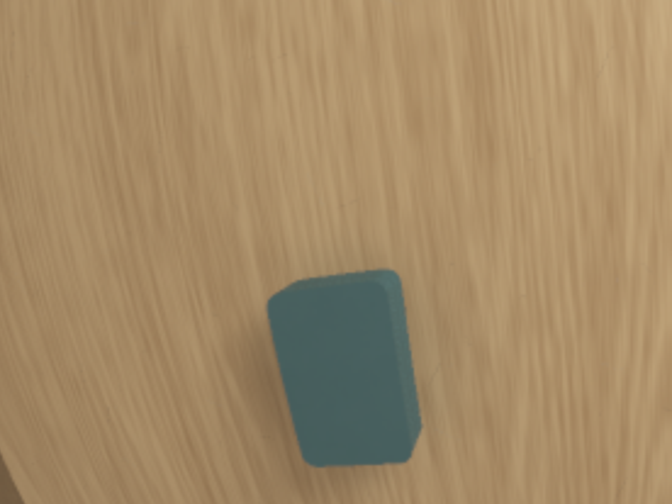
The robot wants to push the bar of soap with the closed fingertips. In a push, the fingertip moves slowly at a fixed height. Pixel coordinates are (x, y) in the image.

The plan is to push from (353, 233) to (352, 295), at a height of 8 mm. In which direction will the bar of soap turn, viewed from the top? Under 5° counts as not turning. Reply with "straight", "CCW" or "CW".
straight

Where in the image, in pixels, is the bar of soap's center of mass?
(347, 370)
